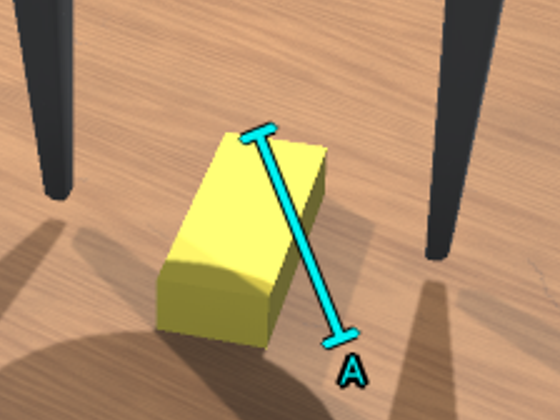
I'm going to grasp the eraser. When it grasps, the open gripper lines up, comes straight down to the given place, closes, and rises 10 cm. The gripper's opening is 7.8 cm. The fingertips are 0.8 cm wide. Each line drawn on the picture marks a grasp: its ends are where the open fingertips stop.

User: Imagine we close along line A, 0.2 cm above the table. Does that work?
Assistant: No.
